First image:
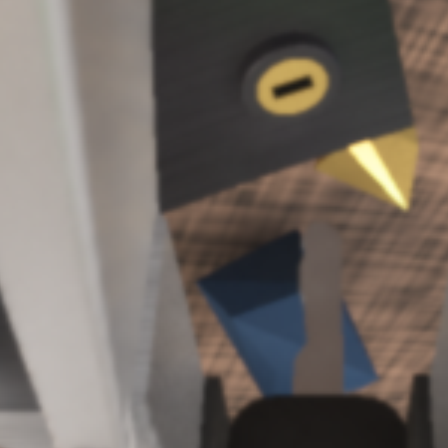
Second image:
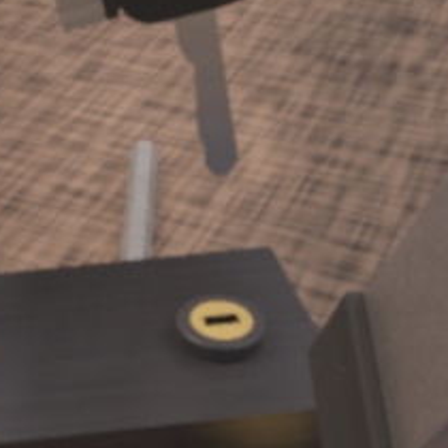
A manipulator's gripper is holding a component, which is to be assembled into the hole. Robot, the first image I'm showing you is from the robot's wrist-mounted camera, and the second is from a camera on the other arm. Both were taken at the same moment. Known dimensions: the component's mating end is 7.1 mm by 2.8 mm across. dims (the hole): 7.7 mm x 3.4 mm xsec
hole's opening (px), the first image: [292, 86]
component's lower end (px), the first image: [319, 227]
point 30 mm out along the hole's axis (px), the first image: [334, 200]
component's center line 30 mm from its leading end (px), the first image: [318, 389]
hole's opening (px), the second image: [221, 319]
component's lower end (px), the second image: [221, 172]
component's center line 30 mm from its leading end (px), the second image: [195, 20]
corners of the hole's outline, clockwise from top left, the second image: [201, 317], [236, 313], [241, 322], [205, 326]
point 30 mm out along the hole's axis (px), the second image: [239, 196]
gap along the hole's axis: 35.1 mm
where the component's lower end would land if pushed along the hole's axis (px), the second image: [202, 319]
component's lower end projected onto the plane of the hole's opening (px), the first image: [271, 90]
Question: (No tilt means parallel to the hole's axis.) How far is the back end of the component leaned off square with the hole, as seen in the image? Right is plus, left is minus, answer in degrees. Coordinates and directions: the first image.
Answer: -14°
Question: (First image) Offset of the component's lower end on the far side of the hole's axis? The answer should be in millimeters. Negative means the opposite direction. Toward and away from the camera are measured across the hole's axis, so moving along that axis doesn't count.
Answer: -1.0
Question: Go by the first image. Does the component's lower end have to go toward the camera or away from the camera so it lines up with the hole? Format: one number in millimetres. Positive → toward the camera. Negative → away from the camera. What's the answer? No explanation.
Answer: -1.0
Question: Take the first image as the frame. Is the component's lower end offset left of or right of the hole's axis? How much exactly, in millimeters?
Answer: left, 3.8 mm
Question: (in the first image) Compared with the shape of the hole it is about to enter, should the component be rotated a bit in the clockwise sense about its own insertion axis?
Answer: No
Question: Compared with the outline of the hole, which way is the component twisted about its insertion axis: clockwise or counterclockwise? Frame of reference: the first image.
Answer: It's twisted clockwise.
